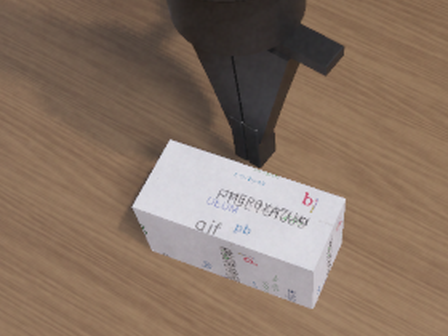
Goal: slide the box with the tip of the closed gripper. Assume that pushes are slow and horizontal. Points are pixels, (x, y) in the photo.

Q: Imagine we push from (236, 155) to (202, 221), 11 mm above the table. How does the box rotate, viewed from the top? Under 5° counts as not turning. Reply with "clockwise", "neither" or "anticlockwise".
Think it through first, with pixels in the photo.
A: In the photo, it goes mostly down.
The center of mass is at (243, 226). Projected to the push's height, it's at (245, 237).
The push's line passes left of the center of mass.
Pushing down, left of the center of mass, turns it counterclockwise.
Answer: anticlockwise
